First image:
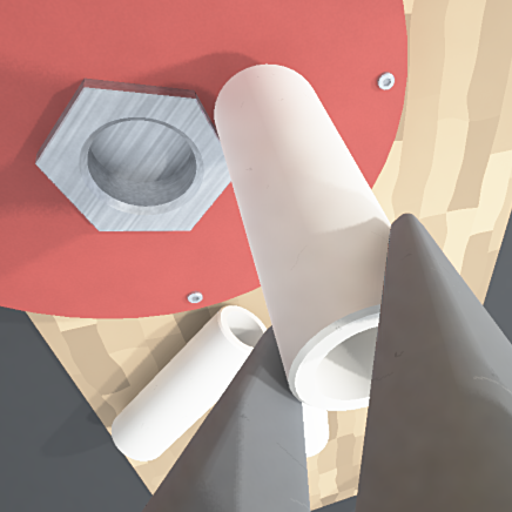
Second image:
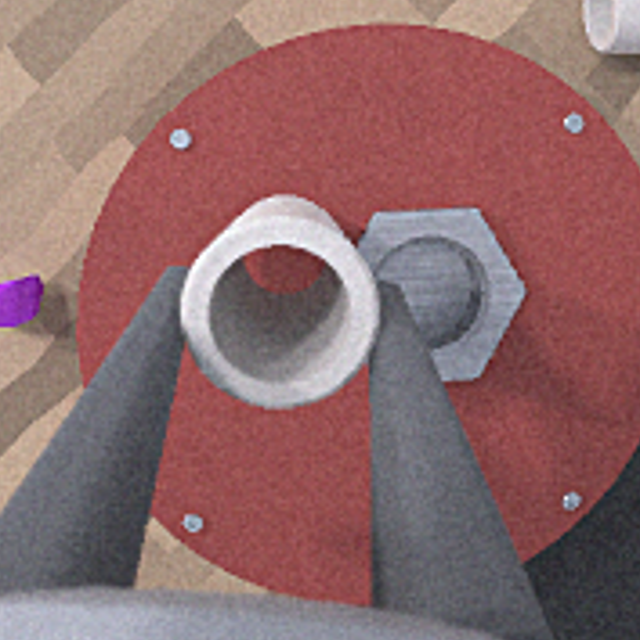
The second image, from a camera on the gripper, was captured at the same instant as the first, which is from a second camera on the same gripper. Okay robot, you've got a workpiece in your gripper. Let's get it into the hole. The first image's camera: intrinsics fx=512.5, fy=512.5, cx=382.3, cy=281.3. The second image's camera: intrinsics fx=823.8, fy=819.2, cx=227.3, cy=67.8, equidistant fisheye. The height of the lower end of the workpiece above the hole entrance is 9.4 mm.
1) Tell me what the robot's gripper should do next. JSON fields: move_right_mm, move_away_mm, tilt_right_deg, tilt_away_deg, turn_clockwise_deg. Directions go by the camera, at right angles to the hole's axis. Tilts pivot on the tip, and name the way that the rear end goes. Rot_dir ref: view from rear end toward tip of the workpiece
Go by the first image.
{"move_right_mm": -37.1, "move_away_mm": 16.5, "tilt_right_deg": 0, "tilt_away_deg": 0, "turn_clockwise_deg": 0}
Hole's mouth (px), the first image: [144, 169]
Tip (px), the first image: [268, 116]
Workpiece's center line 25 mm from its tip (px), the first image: [288, 164]
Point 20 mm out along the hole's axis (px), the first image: [148, 210]
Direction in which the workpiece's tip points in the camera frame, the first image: [-0.35, -0.69, 0.63]
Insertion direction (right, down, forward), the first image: [-0.35, -0.69, 0.63]
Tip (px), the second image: [285, 253]
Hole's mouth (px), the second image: [429, 298]
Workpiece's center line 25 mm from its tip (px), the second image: [284, 264]
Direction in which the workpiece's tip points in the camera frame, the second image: [0.08, 0.12, 0.99]
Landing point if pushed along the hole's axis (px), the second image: [285, 249]
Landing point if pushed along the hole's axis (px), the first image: [261, 100]
